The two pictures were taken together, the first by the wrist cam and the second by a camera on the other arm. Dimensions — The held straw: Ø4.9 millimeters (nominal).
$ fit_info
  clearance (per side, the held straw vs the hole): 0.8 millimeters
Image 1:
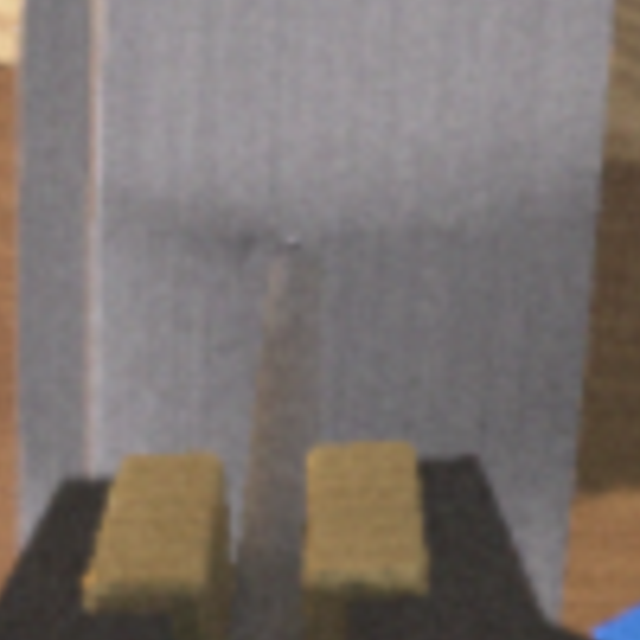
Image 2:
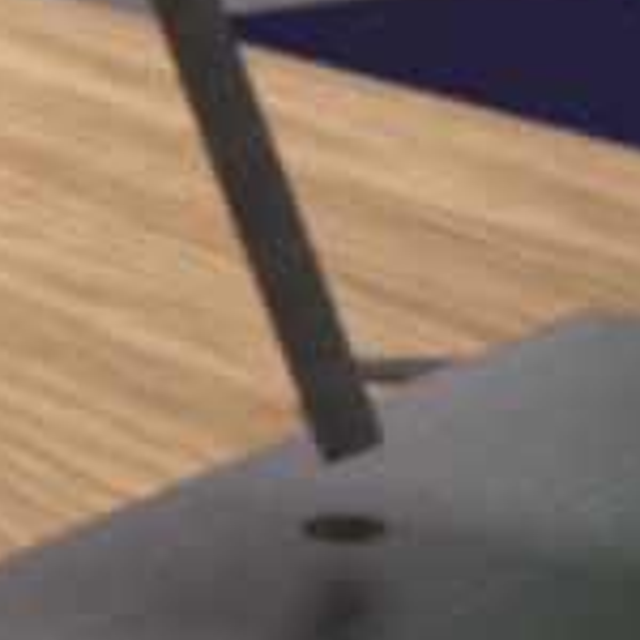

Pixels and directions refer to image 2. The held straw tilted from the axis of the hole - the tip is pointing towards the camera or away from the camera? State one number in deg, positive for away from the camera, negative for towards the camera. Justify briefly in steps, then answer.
If it were straight, the held straw would be seen about 72° from end-on
It's seen about 82° from end-on
Its rear end leans 82 - 72 = 10° away from the camera, so its tip points towards the camera
Answer: -10

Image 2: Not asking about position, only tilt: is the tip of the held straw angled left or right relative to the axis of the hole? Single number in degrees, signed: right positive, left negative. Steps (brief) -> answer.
Tip at x=354, y=452
30 mm back along its center line: x=210, y=66
If it were straight, that would be at x=357, y=45
The difference has a component of 148.9 px left
At about 14.09 px/mm, that's 148.9 / 14.09 = 10.6 mm
Its rear end leans asin(10.6 / 30) = 21° that way, so its tip points right
Answer: 21

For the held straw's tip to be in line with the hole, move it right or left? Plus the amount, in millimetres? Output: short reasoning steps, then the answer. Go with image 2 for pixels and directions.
Tip at x=354, y=452, hole at x=345, y=528
Gap along the axis ≈ 5.5 mm
Pushed straight in, it lands at x=353, y=522
Its miss has a component of 8.3 px right
Scale that way ≈ 13.58 px/mm
Offset = 8.3 / 13.58 = 0.6 mm
Answer: 0.6 mm left

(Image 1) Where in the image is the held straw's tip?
x=297, y=275

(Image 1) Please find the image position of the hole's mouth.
x=276, y=273

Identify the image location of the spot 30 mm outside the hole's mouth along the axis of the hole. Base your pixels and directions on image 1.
x=418, y=382

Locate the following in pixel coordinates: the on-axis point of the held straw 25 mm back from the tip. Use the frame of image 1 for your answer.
x=289, y=391

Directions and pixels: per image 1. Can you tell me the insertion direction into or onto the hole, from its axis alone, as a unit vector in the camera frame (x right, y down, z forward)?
[-0.41, -0.17, 0.89]

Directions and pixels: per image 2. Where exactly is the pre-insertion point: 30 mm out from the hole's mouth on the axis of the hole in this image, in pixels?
x=348, y=127

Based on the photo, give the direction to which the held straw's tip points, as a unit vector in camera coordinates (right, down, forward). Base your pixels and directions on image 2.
[0.36, 0.92, 0.13]

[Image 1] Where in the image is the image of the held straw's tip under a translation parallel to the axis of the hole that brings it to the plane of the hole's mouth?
x=275, y=259

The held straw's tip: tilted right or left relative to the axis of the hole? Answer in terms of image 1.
right

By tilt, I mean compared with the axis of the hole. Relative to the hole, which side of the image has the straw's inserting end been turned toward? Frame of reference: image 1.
Right
